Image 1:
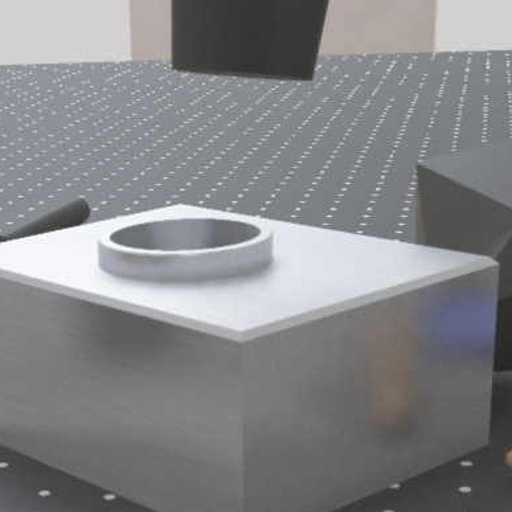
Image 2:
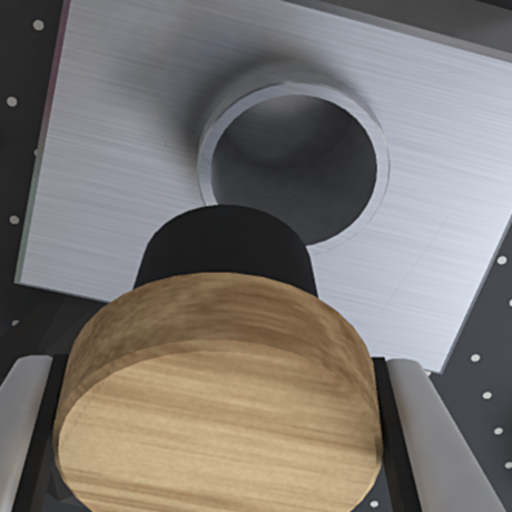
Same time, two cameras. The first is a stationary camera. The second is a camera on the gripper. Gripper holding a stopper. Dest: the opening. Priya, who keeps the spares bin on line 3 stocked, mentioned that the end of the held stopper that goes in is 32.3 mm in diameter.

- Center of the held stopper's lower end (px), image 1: [241, 75]
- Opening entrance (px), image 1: [184, 233]
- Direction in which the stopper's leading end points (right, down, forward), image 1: [-0.08, 0.96, 0.26]
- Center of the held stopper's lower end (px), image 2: [227, 272]
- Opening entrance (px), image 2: [293, 174]
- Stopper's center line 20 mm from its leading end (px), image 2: [222, 358]
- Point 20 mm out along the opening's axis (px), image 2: [300, 221]
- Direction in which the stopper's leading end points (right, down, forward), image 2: [0.01, -0.65, 0.76]
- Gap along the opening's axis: 33 mm
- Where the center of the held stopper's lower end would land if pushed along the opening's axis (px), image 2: [227, 187]
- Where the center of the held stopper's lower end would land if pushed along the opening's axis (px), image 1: [243, 236]

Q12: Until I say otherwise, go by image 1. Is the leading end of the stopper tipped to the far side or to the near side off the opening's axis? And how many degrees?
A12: 8 deg to the near side

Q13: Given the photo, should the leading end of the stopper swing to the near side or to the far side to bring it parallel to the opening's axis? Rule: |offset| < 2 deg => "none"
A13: Far side

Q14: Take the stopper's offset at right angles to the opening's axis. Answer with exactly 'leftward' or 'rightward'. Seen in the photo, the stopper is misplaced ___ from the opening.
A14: rightward

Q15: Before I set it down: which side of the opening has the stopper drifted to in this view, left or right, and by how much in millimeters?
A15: Right, 13 millimeters

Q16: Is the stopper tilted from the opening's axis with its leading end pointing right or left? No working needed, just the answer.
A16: Left

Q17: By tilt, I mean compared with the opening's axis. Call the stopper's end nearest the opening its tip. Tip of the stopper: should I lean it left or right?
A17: Right.

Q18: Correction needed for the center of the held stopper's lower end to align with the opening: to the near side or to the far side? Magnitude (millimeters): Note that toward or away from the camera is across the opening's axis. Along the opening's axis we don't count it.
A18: 4 mm to the far side

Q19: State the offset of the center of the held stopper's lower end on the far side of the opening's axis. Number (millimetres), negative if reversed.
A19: -4
